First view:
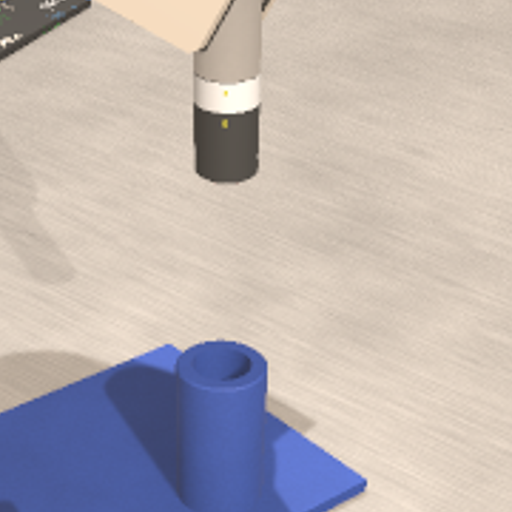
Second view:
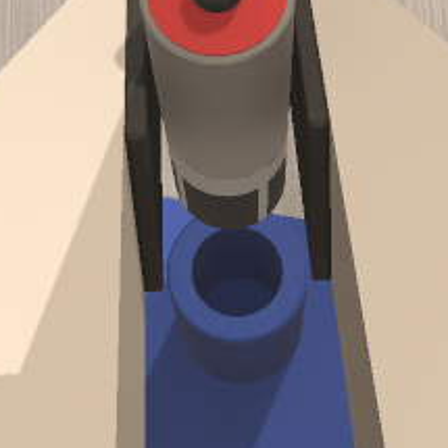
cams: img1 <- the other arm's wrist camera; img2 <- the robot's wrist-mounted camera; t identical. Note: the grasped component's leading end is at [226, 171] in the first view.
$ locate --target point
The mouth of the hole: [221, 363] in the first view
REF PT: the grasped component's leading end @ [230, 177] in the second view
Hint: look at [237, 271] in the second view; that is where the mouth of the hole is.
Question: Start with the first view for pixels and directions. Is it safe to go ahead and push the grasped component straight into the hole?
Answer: Yes. It's lined up and straight, so guide it straight in.
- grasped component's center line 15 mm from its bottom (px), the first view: [227, 80]
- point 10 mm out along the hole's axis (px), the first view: [222, 316]
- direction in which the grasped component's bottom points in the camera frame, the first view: [-0.02, 0.75, 0.66]
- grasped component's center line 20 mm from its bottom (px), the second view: [225, 107]
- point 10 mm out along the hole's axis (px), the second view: [235, 250]
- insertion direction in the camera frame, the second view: [0.05, 0.37, 0.93]
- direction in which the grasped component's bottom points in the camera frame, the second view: [0.05, 0.36, 0.93]
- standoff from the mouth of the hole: 37.4 mm
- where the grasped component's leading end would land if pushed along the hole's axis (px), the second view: [237, 270]
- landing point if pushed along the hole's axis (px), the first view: [222, 364]
